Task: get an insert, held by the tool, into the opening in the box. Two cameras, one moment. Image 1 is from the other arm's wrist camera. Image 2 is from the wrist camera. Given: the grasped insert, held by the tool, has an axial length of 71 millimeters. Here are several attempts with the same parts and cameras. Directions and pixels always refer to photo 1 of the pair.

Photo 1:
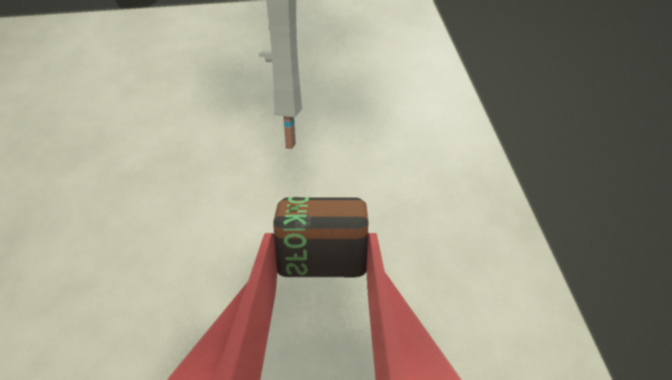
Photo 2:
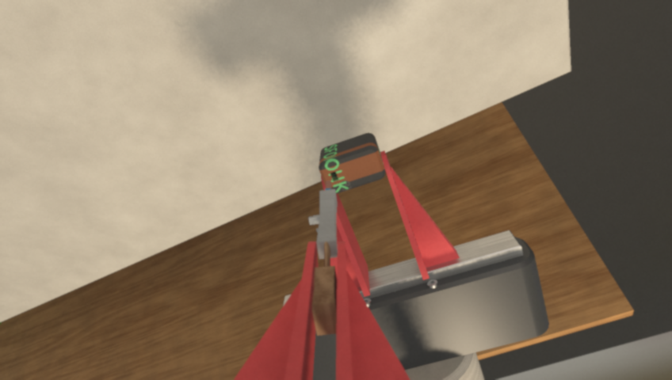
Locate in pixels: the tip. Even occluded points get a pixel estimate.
[290, 146]

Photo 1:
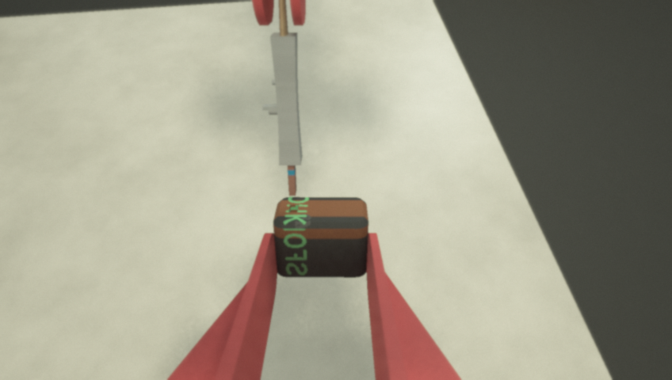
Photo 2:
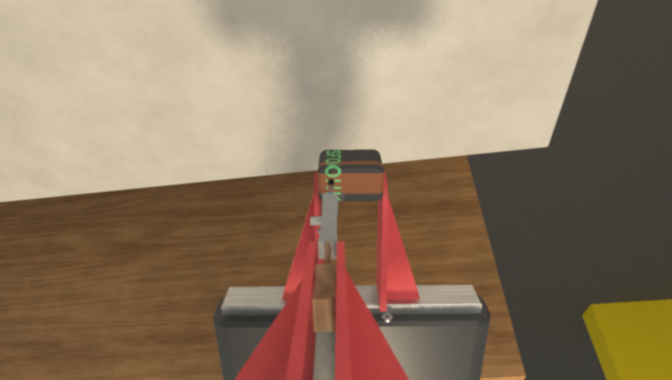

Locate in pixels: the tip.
[292, 192]

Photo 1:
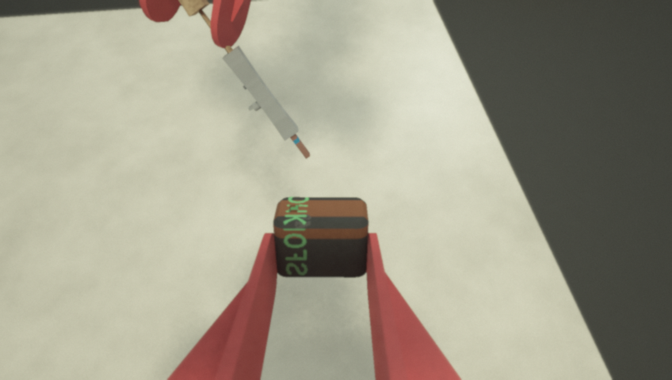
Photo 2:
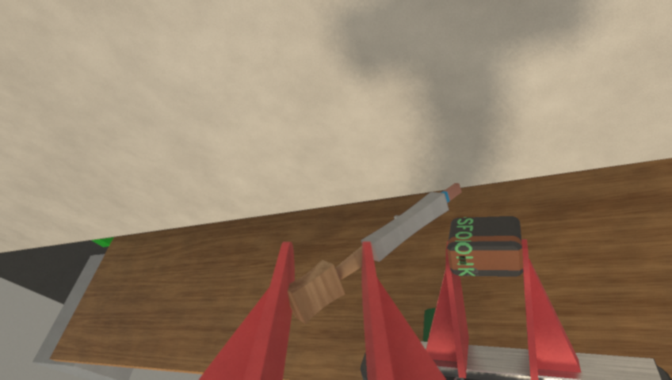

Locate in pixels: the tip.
[308, 155]
